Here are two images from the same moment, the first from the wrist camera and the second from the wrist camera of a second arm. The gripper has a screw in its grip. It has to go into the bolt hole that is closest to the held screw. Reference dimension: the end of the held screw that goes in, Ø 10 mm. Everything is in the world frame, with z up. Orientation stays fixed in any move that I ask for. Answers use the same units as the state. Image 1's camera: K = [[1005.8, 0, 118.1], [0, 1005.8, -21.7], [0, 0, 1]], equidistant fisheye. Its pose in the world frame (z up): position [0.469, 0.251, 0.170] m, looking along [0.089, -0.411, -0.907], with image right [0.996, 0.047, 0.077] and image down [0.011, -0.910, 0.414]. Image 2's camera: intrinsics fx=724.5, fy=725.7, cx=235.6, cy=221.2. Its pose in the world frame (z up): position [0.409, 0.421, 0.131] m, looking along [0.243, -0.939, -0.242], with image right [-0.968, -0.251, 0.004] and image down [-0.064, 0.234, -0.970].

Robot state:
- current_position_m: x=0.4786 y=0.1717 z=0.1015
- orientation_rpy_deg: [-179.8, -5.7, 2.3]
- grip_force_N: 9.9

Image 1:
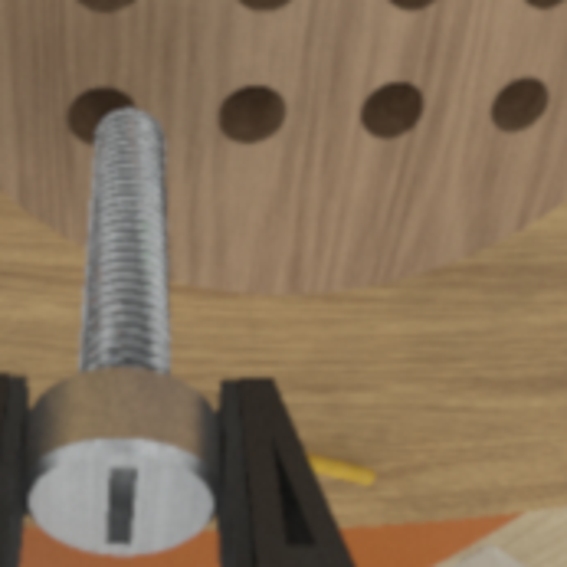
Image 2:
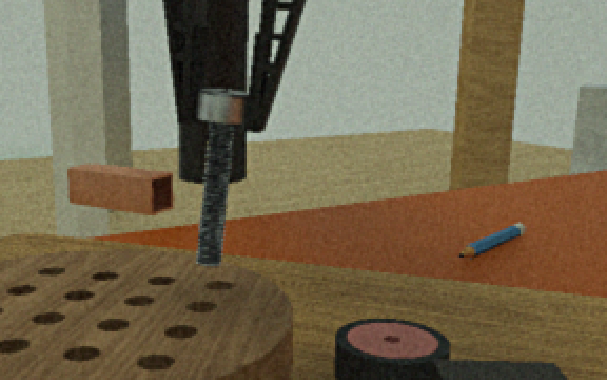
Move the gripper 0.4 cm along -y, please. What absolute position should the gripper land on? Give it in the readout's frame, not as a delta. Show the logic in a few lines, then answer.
Now at x=0.4786 y=0.1717 z=0.1015
Move by x=0.0000 y=-0.0040 z=0.0000
x: 0.4786 + 0.0000 = 0.4786
y: 0.1717 - 0.0040 = 0.1677
z: 0.1015 + 0.0000 = 0.1015
Answer: x=0.4786 y=0.1677 z=0.1015
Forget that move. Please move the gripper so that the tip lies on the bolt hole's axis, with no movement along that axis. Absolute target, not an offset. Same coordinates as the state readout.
x=0.4753 y=0.1689 z=0.1015
